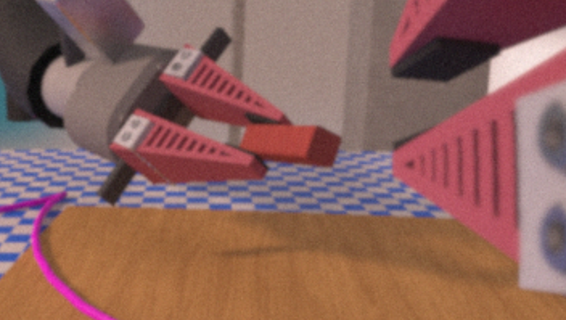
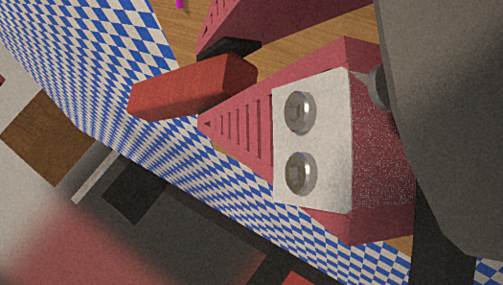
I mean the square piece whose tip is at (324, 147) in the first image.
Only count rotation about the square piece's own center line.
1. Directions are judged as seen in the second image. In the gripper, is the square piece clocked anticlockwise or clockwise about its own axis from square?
Clockwise

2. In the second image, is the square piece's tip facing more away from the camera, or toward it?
Away

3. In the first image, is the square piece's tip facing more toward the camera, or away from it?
Toward

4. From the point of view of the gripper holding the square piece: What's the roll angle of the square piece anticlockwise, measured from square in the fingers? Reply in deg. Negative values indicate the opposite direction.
-16
